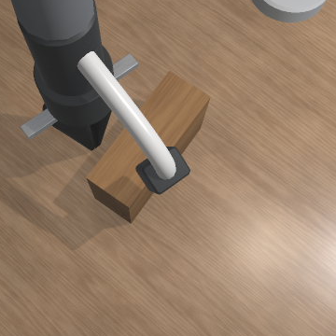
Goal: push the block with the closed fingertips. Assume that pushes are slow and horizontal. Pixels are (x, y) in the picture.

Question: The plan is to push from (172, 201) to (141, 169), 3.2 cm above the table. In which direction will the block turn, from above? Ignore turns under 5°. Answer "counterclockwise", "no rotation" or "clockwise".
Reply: clockwise
